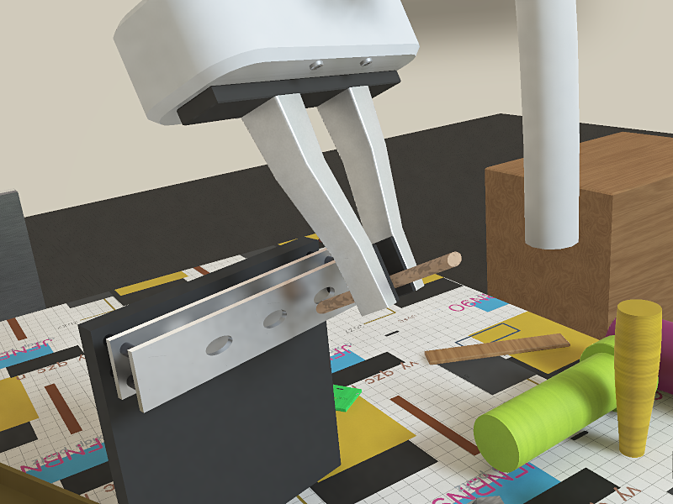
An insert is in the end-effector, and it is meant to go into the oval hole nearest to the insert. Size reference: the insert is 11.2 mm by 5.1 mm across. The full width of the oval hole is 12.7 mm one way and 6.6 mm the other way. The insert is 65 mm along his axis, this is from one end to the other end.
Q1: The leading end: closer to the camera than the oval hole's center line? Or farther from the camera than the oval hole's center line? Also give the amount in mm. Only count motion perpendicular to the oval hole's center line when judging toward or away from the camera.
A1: Closer, 6.0 mm
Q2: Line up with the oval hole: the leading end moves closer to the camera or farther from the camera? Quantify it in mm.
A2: Farther, 6.0 mm
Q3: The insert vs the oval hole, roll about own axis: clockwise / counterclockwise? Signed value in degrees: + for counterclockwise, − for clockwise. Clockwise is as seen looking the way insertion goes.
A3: -3
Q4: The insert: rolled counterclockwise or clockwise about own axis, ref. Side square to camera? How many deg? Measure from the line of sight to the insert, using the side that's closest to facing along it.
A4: Counterclockwise, 5 degrees
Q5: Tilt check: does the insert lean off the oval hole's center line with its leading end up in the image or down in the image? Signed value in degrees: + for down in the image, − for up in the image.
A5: 28
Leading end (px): (324, 306)
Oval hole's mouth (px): (324, 295)
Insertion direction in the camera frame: [-0.71, -0.17, 0.68]
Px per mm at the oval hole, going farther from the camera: 1.6
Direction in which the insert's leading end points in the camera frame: [-0.74, 0.31, 0.60]
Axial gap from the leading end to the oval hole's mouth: 7.3 mm
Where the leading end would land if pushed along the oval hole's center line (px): (311, 302)
